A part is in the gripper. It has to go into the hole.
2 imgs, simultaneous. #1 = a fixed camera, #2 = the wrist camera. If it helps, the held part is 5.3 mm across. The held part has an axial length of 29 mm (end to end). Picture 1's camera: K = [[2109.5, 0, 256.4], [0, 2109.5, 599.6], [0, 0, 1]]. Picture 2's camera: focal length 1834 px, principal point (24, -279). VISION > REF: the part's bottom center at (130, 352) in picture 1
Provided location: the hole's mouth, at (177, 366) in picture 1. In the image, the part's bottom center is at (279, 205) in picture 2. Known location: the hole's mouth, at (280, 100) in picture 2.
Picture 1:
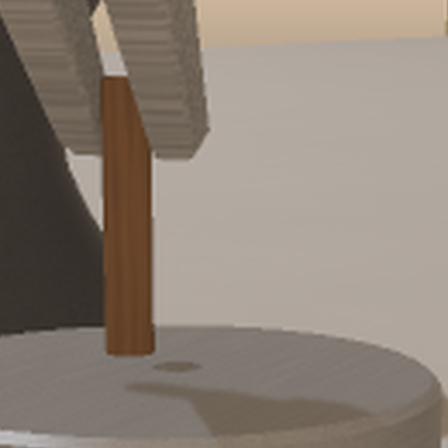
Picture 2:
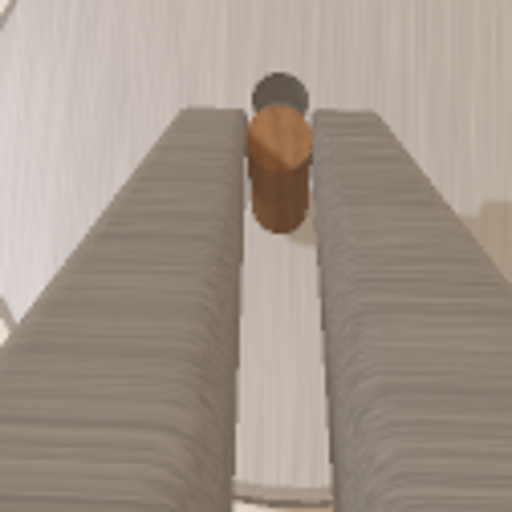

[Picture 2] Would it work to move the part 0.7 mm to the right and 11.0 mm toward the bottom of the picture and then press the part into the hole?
No. That move goes the wrong way. Move the part 0.7 mm to the right and 11.0 mm toward the top of the picture. Then push it straight in.
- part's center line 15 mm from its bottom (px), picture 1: (127, 214)
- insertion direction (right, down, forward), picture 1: [0.00, 0.95, 0.31]
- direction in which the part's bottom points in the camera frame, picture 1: [0.00, 0.95, 0.31]
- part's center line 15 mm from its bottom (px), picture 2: (279, 174)
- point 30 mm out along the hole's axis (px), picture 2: (279, 16)
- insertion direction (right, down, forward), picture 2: [0.13, 0.42, 0.90]
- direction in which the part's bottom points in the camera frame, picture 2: [0.13, 0.42, 0.90]
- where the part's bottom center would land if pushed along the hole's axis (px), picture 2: (279, 212)
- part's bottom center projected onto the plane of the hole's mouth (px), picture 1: (130, 384)
